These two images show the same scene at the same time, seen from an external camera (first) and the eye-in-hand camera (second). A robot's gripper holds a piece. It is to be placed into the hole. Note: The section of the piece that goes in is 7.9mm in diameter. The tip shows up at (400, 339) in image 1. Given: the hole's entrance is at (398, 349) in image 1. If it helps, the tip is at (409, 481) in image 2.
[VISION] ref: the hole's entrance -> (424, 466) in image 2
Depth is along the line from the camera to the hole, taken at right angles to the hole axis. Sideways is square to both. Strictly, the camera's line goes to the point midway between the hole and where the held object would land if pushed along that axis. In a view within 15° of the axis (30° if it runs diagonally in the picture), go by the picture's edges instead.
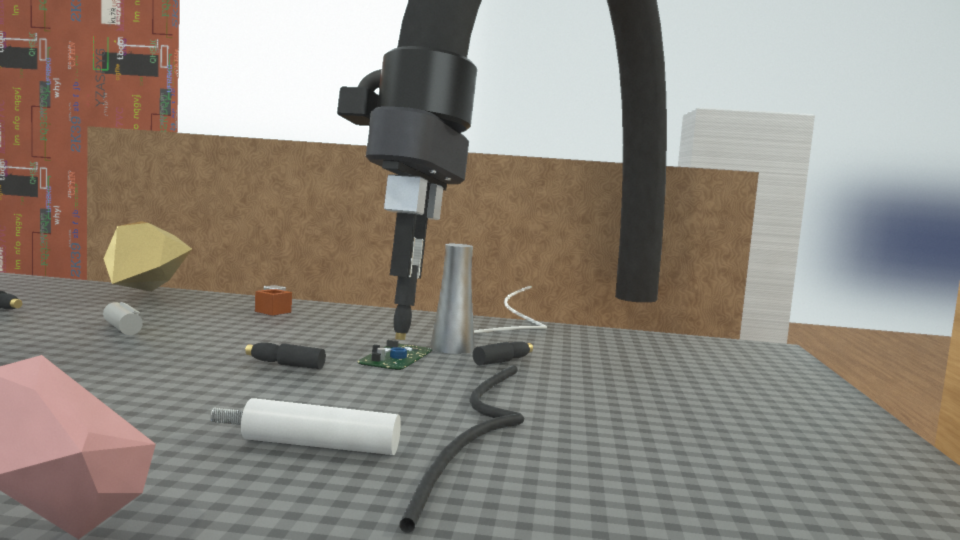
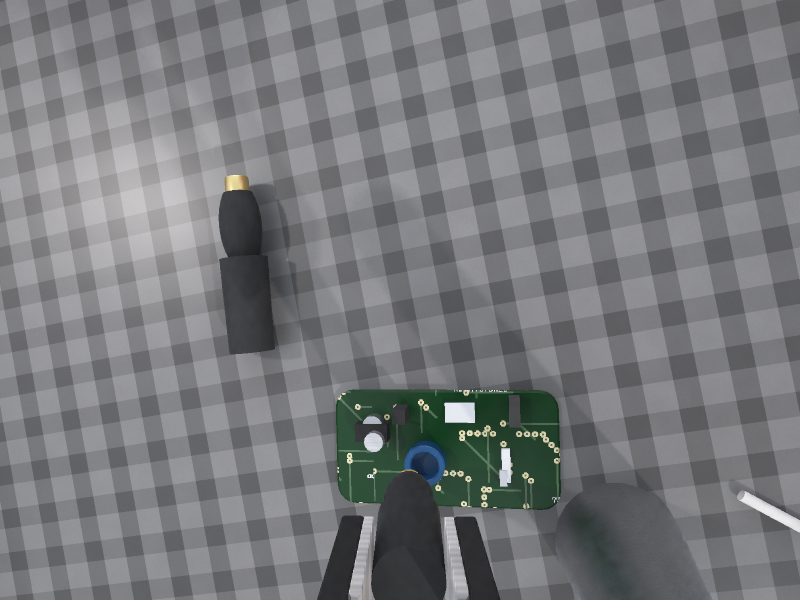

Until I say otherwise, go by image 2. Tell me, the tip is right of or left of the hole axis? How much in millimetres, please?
Left, 2.4 mm
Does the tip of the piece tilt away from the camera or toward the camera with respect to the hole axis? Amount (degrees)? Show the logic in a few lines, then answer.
Tip at (409, 481)
50 mm back along its center line: (408, 562)
If it were straight, that would be at (372, 560)
The difference has a component of 13.9 px toward the camera
At about 4.55 px/mm, that's 13.9 / 4.55 = 3.1 mm
Its rear end leans asin(3.1 / 50) = 4° that way, so its tip points away from the camera
Final answer: Away, 4°
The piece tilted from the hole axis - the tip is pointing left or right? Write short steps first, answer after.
Tip at (409, 481)
50 mm back along its center line: (408, 562)
If it were straight, that would be at (372, 560)
The difference has a component of 33.6 px right
At about 4.8 px/mm, that's 33.6 / 4.8 = 7.0 mm
Its rear end leans asin(7.0 / 50) = 8° that way, so its tip points left
Final answer: Left
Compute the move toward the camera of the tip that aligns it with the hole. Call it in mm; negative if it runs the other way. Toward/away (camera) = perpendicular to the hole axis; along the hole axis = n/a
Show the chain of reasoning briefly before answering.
Image 2: tip at (409, 481), hole at (424, 466)
Image 1: tip at (400, 339), hole at (398, 349)
Let g be the gap along the axis, d the offset away from image 2's camera, and s the offset to the right in image 2
s ≈ -2.4 mm
In image 2 it looks 6.0 mm out along the axis: 0.32 g + 0.95 d + 0.02 s = 6.0
In image 1 it looks 7.6 mm out along the axis: 0.97 g - 0.17 d + 0.16 s = 7.6
Solving: g = 8.8 mm, d = 3.4 mm
Final answer: 3.4
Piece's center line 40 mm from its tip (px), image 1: (406, 288)
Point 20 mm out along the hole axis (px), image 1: (400, 324)
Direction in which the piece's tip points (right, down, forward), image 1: [-0.11, 0.99, -0.02]
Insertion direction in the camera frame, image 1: [-0.07, 0.99, 0.13]
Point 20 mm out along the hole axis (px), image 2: (415, 488)
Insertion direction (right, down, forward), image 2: [0.17, -0.01, 0.99]
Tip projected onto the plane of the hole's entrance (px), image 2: (413, 472)
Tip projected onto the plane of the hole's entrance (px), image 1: (399, 350)
